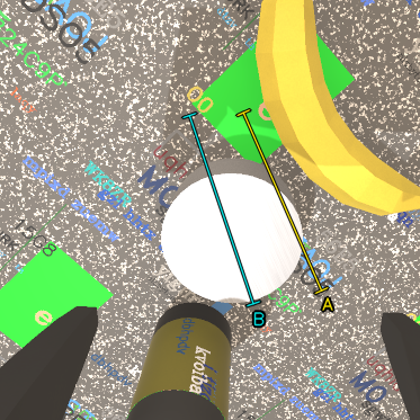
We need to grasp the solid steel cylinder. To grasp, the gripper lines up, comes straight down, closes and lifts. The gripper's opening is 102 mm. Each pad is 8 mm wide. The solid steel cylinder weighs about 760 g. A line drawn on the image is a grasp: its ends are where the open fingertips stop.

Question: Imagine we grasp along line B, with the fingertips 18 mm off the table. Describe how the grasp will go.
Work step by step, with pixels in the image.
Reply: Open fingertips: (189, 115) and (253, 303)
Way in: clear.
The fingers overlap it by 10 mm from their tips.
Width at the pads: 66 mm
Once gripped, the pads press on it head-on.
Weight: about 760 g
Center of mass: (232, 229), 2 mm horizontally from the middle of where it's gripped
The pads can hold that.
Answer: It's held firmly, and lifts cleanly.
